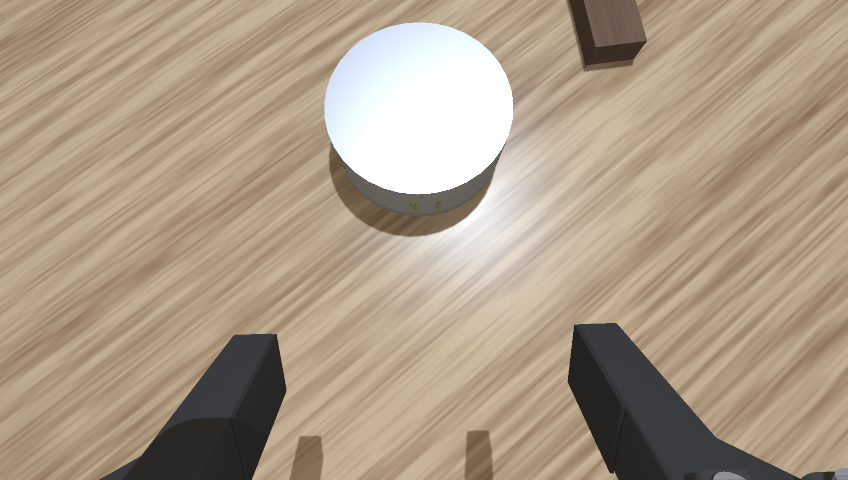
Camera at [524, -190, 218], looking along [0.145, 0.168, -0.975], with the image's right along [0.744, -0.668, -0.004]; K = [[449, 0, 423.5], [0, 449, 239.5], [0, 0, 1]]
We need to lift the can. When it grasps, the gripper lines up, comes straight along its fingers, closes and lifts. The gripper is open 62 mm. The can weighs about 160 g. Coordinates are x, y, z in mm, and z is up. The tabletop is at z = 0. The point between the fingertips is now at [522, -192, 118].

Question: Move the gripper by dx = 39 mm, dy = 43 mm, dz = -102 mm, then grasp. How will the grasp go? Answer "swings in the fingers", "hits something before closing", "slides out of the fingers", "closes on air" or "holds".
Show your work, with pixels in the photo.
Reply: Open fingertips: [360, 224] and [493, 220]
Their height above the table: 16 mm
Way in: clear.
Between the pads: nothing. They close 2 mm to the side of it.
Answer: closes on air

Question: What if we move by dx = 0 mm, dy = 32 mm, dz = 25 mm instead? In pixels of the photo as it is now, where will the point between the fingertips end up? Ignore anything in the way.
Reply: [303, 222]

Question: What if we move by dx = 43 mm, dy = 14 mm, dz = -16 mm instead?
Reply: [509, 205]

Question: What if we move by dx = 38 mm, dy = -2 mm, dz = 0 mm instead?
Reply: [555, 250]

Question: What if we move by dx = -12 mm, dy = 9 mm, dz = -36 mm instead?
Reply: [375, 359]

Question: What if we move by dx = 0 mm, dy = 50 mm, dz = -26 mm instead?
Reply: [311, 223]

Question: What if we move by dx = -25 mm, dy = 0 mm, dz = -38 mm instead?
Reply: [361, 414]

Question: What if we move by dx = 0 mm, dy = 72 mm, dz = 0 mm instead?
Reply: [228, 130]

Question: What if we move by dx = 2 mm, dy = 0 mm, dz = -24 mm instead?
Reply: [433, 348]
